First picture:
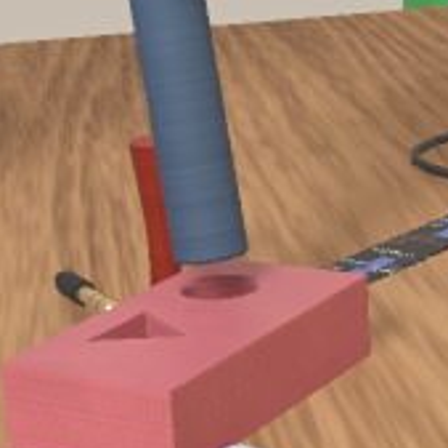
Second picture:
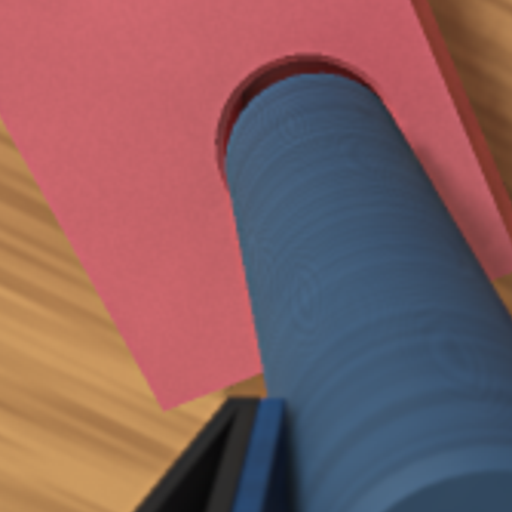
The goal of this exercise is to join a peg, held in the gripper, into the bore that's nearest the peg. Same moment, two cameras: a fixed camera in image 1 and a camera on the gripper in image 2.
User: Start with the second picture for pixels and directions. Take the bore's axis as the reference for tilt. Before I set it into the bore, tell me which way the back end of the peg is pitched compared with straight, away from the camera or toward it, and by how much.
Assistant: Toward the camera by 3°
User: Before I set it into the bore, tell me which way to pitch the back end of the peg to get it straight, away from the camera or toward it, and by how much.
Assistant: Away from the camera by 3°
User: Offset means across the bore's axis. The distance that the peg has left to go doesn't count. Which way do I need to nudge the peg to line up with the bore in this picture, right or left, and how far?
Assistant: Left, 1.1 mm
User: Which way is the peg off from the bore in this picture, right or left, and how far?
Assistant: Right, 1.1 mm
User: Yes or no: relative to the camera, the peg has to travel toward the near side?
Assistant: No
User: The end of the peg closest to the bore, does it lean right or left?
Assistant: It leans left.
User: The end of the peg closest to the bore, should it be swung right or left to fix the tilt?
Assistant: It should be swung right.
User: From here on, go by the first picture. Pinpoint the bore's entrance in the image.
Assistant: (219, 286)
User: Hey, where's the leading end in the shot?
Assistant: (212, 258)
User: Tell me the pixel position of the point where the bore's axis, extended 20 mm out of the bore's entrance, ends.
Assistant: (215, 231)
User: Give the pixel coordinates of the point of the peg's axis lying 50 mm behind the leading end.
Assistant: (187, 116)
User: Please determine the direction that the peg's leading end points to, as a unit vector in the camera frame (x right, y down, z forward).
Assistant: [0.17, 0.98, 0.07]
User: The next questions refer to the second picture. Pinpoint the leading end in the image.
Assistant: (314, 161)
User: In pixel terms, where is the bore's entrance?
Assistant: (309, 150)
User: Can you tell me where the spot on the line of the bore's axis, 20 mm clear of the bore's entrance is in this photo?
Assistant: (299, 190)
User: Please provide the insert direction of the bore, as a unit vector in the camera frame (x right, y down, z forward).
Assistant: [0.06, -0.47, 0.88]
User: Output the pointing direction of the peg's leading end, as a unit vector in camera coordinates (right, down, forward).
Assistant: [-0.11, -0.45, 0.88]
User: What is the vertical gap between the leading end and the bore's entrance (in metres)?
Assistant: 0.0103 m
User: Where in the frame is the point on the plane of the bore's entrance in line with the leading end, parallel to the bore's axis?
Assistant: (319, 141)
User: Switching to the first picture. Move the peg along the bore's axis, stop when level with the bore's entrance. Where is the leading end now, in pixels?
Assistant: (214, 286)
